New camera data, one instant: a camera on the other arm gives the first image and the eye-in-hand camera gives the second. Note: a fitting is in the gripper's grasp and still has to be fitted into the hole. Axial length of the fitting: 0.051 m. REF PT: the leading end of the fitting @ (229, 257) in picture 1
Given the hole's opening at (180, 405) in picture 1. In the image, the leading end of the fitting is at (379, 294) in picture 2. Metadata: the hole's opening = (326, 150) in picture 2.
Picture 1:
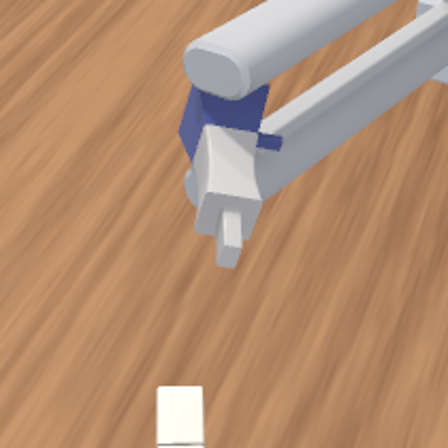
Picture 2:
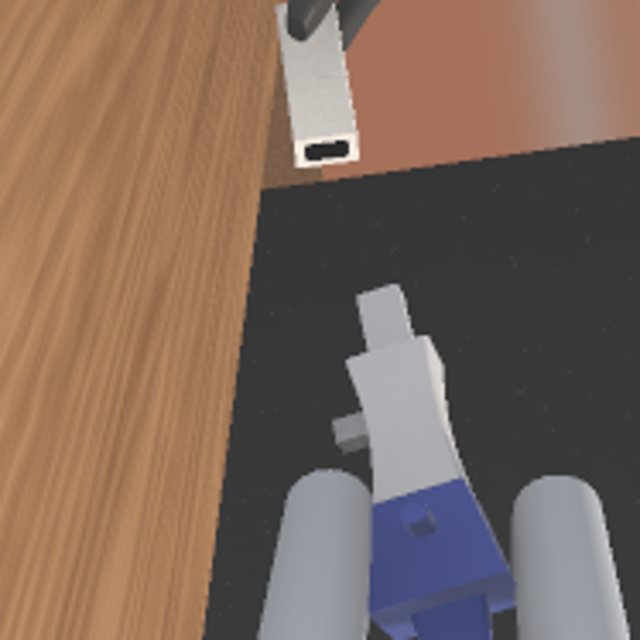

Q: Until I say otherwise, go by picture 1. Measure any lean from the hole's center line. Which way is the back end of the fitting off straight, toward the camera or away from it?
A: Toward the camera, by 3°.
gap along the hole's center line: 25.8 mm
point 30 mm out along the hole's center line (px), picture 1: (178, 253)

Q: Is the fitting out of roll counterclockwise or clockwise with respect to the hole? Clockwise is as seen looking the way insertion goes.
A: counterclockwise

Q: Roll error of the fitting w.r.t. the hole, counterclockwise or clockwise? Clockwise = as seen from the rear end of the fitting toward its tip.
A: counterclockwise
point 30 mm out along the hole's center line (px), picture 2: (359, 362)
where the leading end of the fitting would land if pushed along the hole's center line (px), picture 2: (348, 112)
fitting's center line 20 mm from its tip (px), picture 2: (417, 465)
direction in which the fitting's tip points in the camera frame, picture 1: [0.03, 0.74, -0.67]
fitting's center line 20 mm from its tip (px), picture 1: (225, 166)

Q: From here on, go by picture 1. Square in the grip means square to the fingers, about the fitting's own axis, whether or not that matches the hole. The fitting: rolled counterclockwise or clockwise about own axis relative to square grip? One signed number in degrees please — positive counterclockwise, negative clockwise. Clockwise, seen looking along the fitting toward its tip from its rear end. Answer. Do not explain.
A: 13

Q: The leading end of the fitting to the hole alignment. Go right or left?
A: left

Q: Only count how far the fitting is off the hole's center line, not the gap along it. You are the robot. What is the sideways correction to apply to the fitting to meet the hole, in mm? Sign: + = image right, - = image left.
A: -7.7 mm

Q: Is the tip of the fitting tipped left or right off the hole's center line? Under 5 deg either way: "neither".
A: neither
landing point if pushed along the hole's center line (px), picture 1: (236, 390)

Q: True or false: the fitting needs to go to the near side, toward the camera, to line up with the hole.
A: False

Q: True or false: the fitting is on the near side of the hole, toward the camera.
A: True
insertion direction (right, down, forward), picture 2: [-0.18, -0.77, 0.61]

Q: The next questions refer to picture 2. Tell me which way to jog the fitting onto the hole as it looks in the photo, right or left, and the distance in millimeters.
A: Left, 3.5 millimeters

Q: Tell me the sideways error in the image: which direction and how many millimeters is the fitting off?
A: Right, 3.5 mm

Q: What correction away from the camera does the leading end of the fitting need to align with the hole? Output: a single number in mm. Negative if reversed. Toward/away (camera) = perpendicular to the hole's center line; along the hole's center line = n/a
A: 7.5
